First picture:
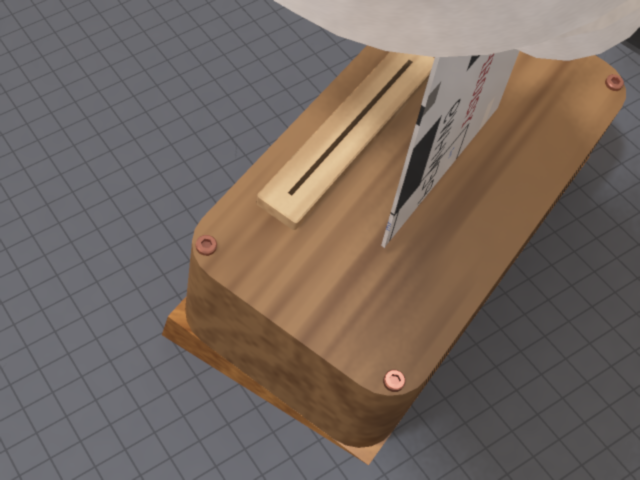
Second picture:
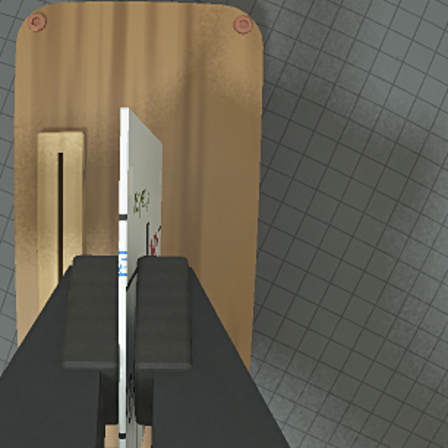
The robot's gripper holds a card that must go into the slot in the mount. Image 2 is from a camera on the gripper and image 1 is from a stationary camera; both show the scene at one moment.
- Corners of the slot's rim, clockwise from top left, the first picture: [407, 61], [411, 64], [294, 193], [289, 190]
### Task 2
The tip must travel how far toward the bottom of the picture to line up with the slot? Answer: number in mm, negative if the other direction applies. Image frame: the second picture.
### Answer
1.8
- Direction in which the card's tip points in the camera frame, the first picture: [-0.10, 0.52, 0.85]
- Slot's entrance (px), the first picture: [353, 124]
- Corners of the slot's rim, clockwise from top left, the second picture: [57, 156], [62, 156], [64, 355], [59, 355]
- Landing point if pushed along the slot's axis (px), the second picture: [158, 249]
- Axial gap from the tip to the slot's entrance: 0.2 mm
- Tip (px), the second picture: [158, 249]
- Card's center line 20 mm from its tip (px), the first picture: [459, 124]
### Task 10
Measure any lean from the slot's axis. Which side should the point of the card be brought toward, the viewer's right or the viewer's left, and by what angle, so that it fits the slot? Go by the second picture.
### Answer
The viewer's left, 4°
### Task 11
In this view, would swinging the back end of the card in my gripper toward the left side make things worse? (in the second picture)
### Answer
Yes
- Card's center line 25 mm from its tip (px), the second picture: [152, 264]
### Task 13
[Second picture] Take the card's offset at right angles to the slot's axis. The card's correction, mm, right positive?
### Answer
-25.4 mm
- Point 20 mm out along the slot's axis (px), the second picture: [47, 270]
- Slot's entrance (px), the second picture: [60, 258]
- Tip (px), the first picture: [442, 173]
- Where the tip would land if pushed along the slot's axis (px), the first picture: [441, 174]
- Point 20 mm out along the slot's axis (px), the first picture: [368, 74]
